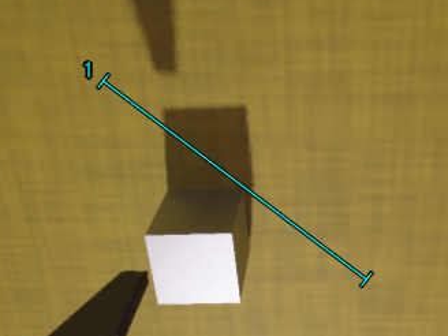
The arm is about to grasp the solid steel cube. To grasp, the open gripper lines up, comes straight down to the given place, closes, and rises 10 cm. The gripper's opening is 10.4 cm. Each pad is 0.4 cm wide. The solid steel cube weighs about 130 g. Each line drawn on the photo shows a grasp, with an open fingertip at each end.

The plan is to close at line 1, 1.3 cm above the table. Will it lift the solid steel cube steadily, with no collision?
No
